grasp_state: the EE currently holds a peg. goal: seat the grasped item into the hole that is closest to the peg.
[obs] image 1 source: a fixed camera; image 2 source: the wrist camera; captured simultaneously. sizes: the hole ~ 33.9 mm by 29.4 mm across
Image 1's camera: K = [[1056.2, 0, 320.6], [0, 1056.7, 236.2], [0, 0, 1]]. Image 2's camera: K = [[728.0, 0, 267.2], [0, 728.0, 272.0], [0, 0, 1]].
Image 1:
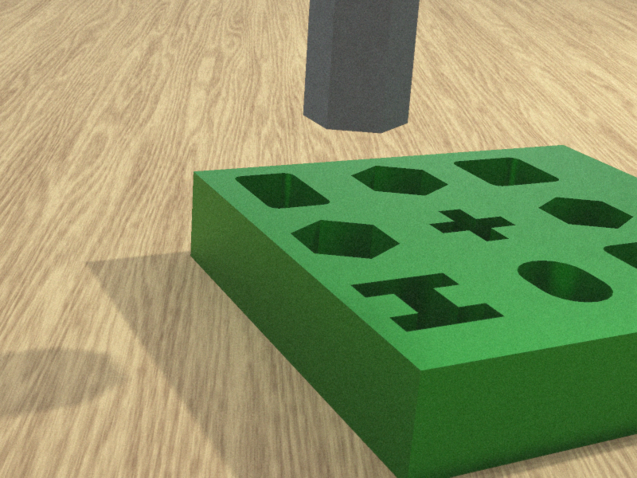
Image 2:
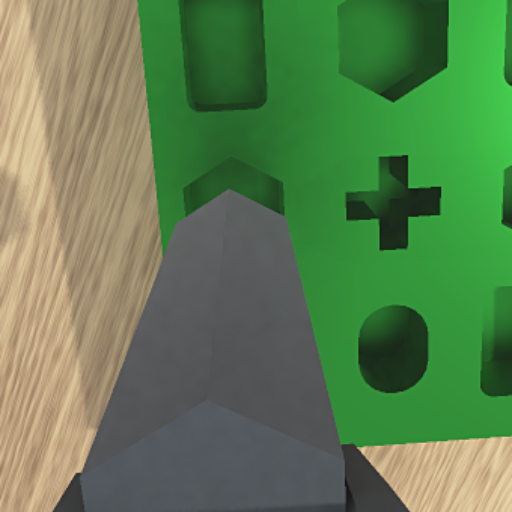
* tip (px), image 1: (355,119)
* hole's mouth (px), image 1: (345,238)
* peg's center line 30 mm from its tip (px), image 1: (363,16)
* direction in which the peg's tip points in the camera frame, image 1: [-0.06, 0.93, 0.36]
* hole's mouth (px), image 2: (234,213)
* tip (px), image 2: (233,250)
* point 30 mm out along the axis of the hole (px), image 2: (235,239)
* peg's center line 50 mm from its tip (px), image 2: (229,325)
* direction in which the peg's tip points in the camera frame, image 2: [-0.03, -0.30, 0.95]
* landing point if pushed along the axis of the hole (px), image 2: (233,216)
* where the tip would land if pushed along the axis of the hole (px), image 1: (344,239)

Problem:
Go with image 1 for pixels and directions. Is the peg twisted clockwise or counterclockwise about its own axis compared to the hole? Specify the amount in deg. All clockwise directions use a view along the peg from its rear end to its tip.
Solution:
0°

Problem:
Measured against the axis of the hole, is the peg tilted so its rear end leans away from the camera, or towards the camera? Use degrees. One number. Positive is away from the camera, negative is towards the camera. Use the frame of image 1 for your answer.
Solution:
-1

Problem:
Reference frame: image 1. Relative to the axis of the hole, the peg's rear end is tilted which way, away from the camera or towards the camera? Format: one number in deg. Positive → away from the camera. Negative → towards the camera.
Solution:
-1

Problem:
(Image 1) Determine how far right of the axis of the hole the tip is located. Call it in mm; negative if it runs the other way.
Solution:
-0.2

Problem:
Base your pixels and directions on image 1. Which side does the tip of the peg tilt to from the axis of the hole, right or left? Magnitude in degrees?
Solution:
right, 1°
